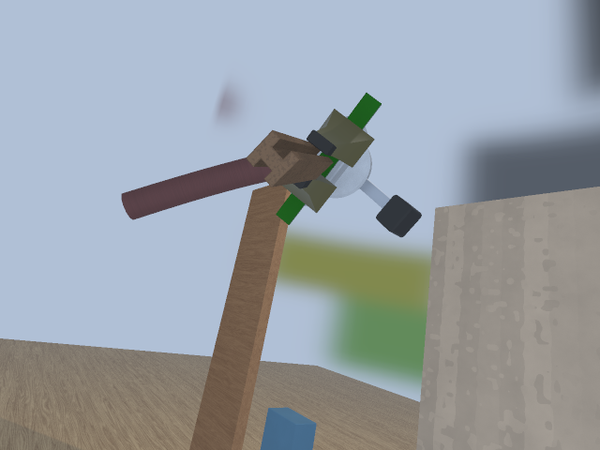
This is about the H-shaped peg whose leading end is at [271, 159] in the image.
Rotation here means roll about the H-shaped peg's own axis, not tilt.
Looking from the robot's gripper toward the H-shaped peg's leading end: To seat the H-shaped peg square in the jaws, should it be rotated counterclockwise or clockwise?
Clockwise

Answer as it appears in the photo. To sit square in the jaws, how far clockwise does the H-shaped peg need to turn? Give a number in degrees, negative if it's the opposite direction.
-10

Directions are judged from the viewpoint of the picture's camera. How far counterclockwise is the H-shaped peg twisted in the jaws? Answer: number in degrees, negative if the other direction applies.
-10

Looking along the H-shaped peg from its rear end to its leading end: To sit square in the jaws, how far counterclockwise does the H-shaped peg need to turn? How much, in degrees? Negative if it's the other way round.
-10
